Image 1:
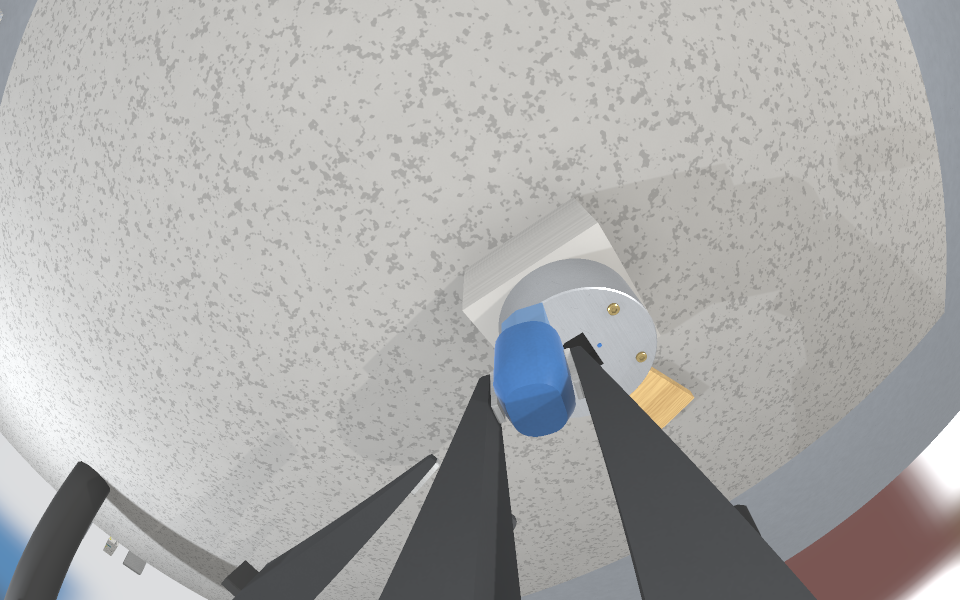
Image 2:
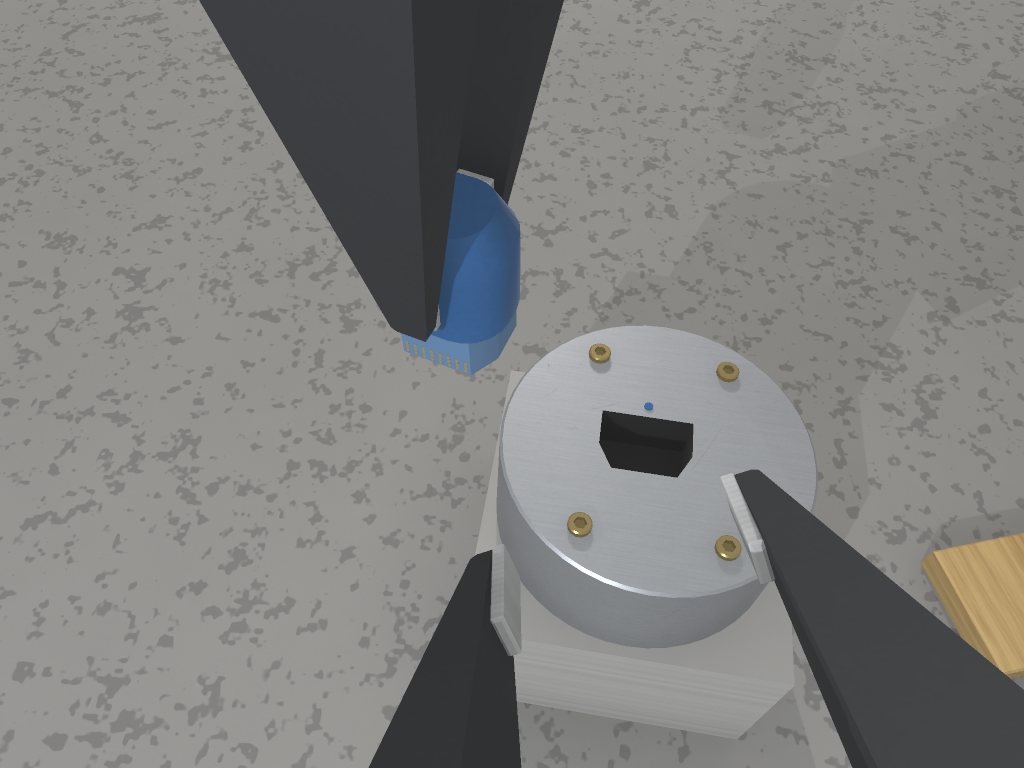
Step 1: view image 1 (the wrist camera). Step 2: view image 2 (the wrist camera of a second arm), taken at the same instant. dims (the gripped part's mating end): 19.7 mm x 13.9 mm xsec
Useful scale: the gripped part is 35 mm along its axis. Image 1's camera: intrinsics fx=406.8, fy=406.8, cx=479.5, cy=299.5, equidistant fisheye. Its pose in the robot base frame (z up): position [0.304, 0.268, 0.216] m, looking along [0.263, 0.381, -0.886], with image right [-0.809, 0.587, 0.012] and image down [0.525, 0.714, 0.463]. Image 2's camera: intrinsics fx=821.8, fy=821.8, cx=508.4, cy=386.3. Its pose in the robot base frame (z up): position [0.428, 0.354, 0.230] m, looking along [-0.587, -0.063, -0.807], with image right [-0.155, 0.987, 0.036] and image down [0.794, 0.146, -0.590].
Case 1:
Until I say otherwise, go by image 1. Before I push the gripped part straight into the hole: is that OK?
No. Tilt the gripped part's rear end 3.5° right, pivoting on its tip. Twist it 15.0° counterclockwise, as seen from its rear end. Move the gripped part 14.6 mm right and 39.1 mm away from the camera. Then guide it straight in.
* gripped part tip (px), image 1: [529, 334]
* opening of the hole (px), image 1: [579, 357]
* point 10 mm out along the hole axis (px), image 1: [584, 371]
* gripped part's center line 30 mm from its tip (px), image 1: [535, 399]
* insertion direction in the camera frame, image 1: [-0.01, -0.46, 0.89]
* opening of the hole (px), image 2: [646, 444]
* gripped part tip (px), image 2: [453, 336]
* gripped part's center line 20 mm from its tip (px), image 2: [446, 265]
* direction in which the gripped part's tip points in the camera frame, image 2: [0.01, 0.55, 0.83]
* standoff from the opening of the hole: 31.4 mm
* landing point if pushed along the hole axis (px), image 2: [456, 427]
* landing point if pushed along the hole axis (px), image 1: [520, 290]
